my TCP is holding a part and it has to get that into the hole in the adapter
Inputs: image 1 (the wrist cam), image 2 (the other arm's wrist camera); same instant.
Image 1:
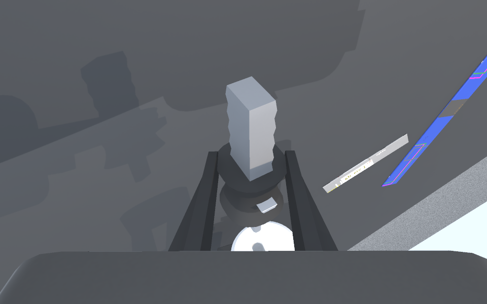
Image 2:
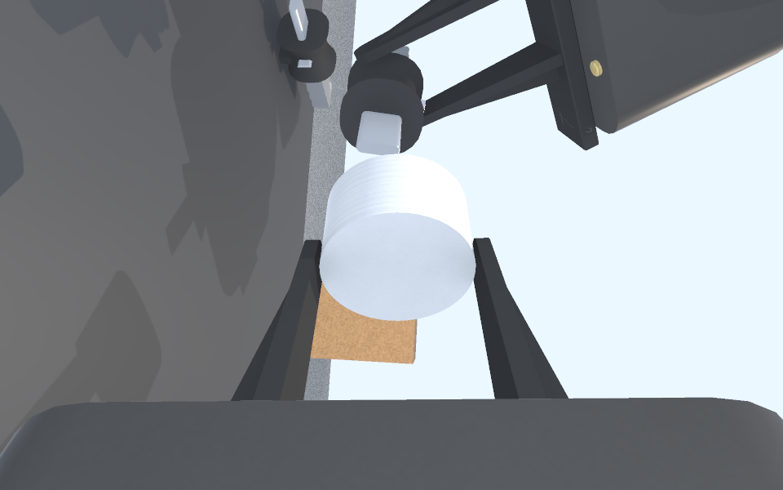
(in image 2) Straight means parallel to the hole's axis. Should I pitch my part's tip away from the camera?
Yes.

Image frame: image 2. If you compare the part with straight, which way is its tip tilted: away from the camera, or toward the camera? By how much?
Toward the camera, 5.1 degrees

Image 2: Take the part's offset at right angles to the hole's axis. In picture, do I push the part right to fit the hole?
Yes

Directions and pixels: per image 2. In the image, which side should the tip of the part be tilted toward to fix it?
Right

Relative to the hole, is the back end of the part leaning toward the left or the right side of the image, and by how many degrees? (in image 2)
Toward the right side, 2.3 degrees

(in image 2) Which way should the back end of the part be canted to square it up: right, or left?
It should be canted left.
